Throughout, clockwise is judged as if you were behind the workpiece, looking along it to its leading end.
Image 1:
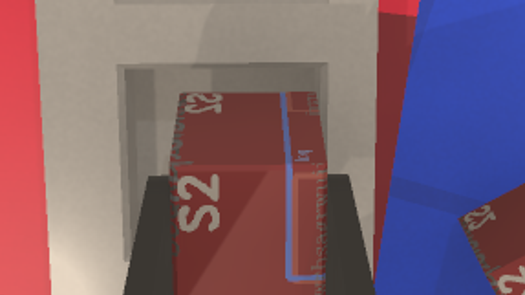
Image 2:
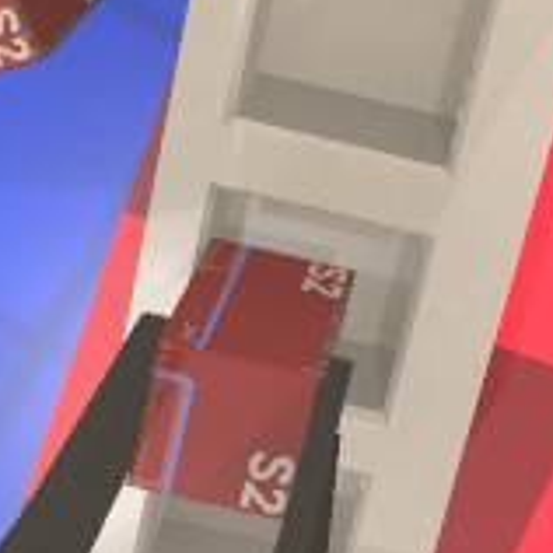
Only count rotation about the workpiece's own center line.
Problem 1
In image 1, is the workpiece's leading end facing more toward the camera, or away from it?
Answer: away
